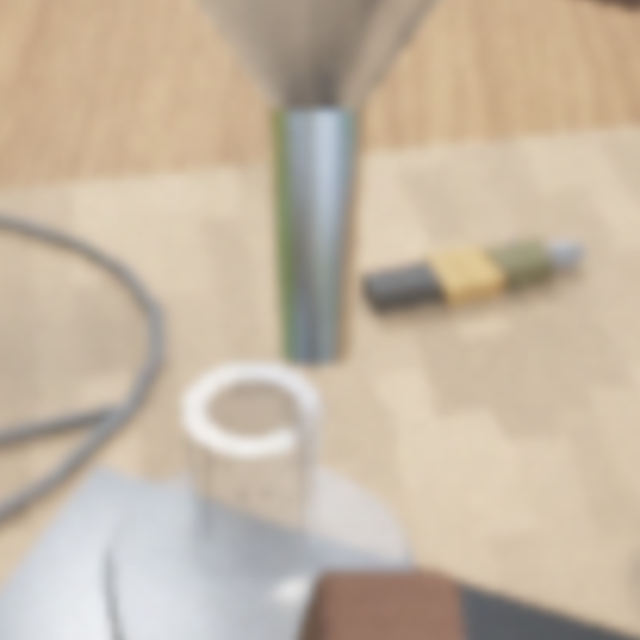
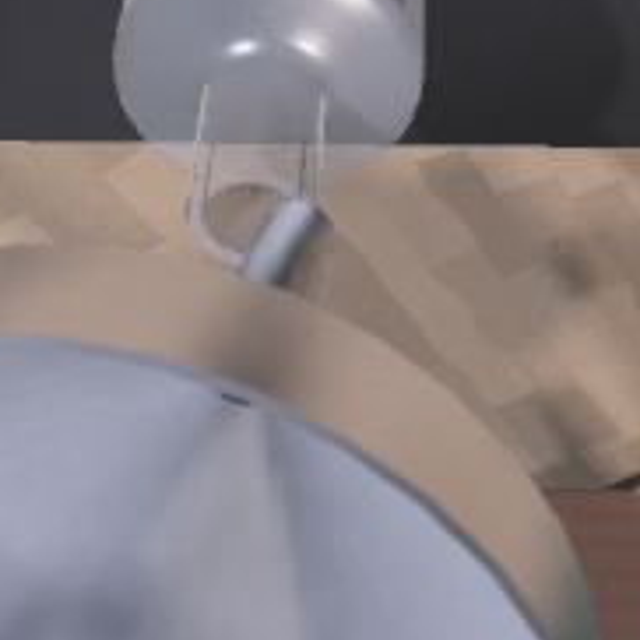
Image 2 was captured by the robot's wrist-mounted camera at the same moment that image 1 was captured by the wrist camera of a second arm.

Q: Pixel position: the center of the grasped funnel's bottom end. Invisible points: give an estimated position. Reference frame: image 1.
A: (314, 355)
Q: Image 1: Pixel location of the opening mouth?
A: (251, 407)
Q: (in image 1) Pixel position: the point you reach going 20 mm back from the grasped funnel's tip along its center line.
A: (316, 165)
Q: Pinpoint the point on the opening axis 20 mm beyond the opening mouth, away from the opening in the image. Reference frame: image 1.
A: (247, 253)
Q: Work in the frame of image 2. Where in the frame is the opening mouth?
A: (250, 219)
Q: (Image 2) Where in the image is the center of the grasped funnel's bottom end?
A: (298, 235)
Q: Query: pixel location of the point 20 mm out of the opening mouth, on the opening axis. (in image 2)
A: (235, 359)
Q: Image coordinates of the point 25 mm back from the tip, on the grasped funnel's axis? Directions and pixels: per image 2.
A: (248, 360)
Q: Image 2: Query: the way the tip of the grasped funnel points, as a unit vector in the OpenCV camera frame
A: [0.24, -0.52, 0.82]
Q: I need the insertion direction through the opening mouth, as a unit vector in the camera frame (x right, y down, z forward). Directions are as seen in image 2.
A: [0.10, -0.76, 0.64]
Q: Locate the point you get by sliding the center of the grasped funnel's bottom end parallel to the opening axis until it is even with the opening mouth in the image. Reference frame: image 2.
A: (302, 195)
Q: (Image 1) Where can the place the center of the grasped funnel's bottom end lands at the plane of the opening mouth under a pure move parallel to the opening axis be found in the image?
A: (313, 400)
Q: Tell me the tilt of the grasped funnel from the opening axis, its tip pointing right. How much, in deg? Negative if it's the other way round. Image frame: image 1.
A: -1
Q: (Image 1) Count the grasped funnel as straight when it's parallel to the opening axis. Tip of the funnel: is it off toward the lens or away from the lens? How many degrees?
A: Toward the lens, 19°
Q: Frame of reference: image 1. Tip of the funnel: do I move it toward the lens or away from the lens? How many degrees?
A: Away from the lens, 19°
